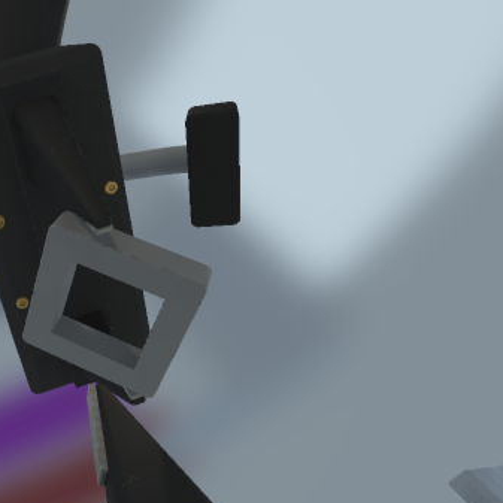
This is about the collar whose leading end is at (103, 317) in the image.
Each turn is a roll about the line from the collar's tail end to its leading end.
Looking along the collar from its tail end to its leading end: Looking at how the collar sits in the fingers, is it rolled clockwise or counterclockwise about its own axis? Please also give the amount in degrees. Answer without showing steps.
Counterclockwise, 27.2°
